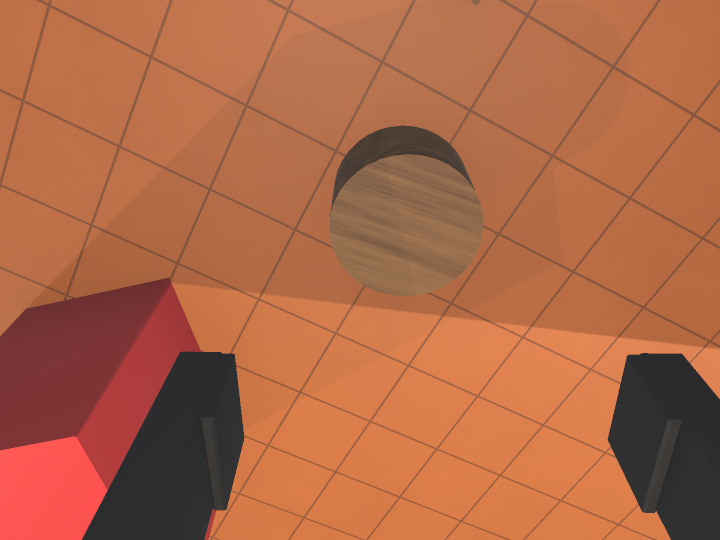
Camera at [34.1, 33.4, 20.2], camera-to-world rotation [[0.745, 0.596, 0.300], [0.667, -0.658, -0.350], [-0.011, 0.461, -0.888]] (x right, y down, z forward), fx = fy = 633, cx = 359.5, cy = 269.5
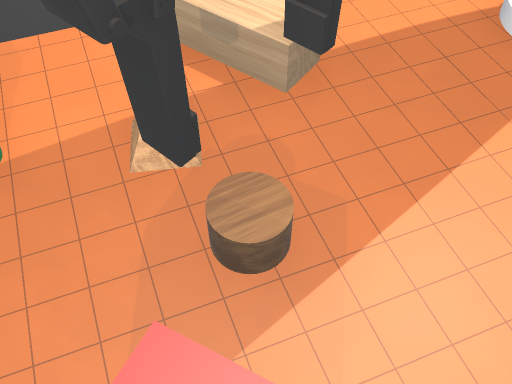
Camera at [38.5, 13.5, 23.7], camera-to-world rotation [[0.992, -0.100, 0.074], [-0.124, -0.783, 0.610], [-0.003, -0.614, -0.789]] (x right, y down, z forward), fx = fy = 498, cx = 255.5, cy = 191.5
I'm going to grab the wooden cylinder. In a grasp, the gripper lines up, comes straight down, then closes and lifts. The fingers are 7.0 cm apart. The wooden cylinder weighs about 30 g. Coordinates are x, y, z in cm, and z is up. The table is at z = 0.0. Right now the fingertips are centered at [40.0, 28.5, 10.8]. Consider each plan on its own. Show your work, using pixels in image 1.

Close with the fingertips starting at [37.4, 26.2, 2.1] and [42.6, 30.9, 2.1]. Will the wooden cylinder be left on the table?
Open fingertips: [290, 216] and [517, 217]
Their height above the table: 2.1 cm
Way in: clear.
The fingers overlap it by 1.0 cm from their tips.
Width at the pads: 4.4 cm
Once gripped, the pads press on it head-on.
Weight: about 30 g
Center of mass: [403, 209], 0.0 cm horizontally from the middle of where it's gripped
The pads can hold that.
Answer: No

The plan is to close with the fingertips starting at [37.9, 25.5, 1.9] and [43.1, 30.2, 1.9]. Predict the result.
Open fingertips: [291, 239] and [511, 239]
Their height above the table: 1.9 cm
Way in: clear.
The fingers overlap it by 1.2 cm from their tips.
Width at the pads: 4.4 cm
Once gripped, the pads press on it head-on.
Weight: about 30 g
Center of mass: [403, 209], 0.9 cm horizontally from the middle of where it's gripped
The pads can hold that.
Answer: It's held firmly, and lifts cleanly.
